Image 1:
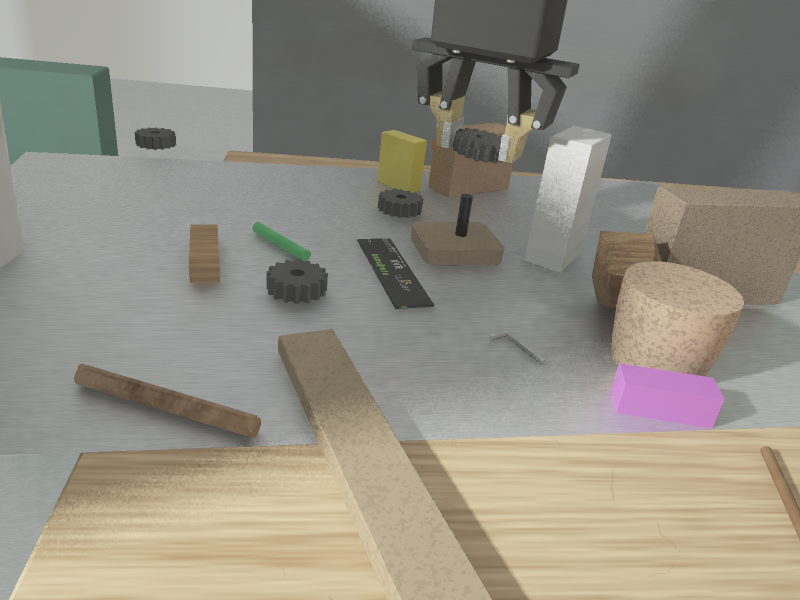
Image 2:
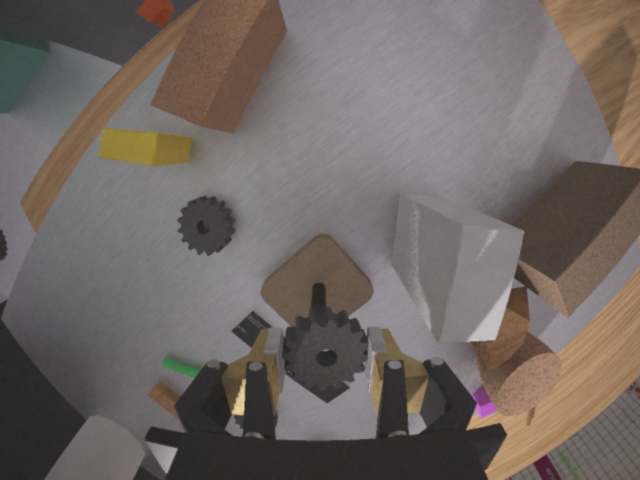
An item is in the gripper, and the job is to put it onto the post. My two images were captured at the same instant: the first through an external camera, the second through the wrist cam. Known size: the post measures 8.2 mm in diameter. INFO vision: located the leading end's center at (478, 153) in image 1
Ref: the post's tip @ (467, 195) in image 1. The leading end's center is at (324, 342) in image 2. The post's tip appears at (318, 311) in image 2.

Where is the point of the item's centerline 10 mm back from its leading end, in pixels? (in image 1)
(482, 138)

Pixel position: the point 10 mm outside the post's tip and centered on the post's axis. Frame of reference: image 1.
(469, 181)

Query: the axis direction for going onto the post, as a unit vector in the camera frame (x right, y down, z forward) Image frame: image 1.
[-0.10, 0.87, 0.48]

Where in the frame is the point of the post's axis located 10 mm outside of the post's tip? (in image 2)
(318, 321)

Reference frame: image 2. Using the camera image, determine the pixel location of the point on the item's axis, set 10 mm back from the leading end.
(326, 356)

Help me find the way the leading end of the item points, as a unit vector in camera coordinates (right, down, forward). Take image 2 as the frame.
[-0.08, -0.26, 0.96]

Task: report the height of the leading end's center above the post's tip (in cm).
3.00

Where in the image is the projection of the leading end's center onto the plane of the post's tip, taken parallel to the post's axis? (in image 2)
(324, 310)

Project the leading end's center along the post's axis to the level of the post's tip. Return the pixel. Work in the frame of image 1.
(471, 196)

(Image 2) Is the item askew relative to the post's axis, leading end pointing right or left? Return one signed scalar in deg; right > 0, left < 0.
-5.1

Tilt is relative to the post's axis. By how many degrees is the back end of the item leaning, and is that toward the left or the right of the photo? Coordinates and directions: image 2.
5.1°, toward the right.

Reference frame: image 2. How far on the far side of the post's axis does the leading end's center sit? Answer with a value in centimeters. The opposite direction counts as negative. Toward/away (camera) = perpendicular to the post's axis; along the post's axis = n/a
-0.09

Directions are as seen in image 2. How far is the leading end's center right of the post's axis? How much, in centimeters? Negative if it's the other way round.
+0.29

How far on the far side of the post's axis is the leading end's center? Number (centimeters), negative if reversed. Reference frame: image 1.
-0.02

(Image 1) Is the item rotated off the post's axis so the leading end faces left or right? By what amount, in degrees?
4.9° left
